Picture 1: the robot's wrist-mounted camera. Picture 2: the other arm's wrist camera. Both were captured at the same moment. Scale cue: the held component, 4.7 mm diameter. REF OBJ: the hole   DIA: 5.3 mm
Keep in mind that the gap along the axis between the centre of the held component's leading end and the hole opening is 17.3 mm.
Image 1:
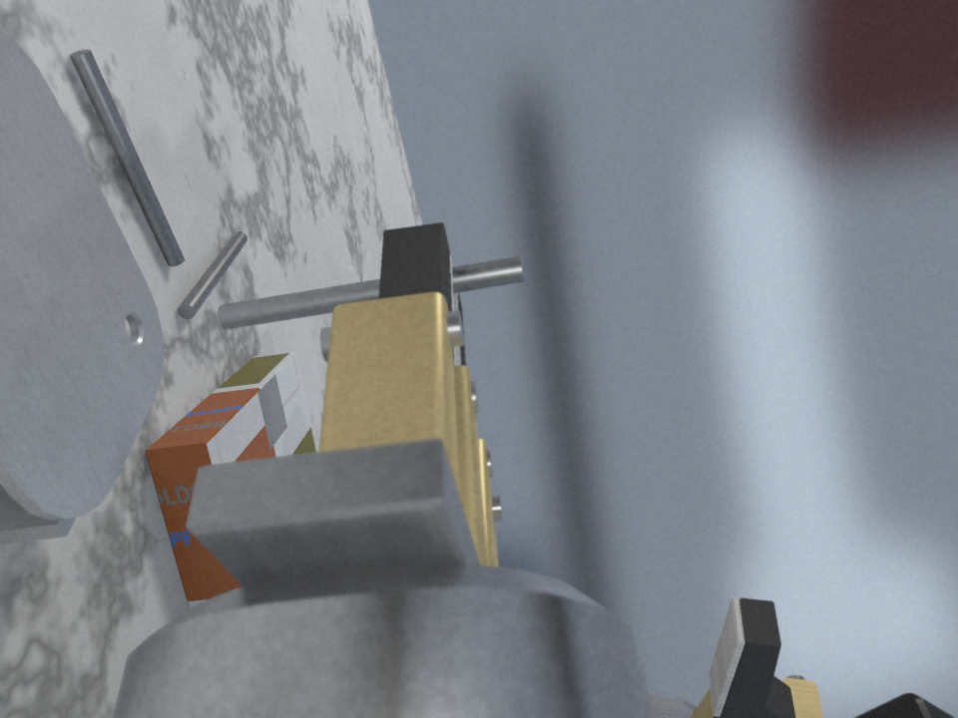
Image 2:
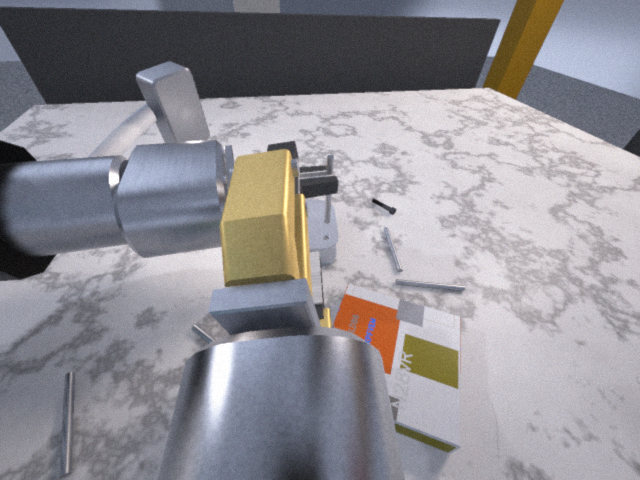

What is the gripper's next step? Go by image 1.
It's lined up and straight, so guide it straight in.
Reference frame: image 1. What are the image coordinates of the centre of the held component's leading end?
(223, 317)
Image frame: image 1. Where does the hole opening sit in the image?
(134, 328)
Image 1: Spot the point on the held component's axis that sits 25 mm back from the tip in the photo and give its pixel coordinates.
(353, 296)
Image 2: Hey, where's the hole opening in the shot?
(326, 237)
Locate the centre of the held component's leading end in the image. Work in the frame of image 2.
(327, 221)
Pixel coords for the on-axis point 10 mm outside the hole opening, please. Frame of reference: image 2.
(326, 228)
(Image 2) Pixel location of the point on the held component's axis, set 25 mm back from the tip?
(328, 195)
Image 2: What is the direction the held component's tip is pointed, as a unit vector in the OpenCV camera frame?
[-0.03, 0.74, 0.67]
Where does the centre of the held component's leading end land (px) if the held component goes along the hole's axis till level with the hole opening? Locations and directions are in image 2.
(325, 237)
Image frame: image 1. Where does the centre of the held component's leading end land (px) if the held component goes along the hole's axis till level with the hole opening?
(134, 329)
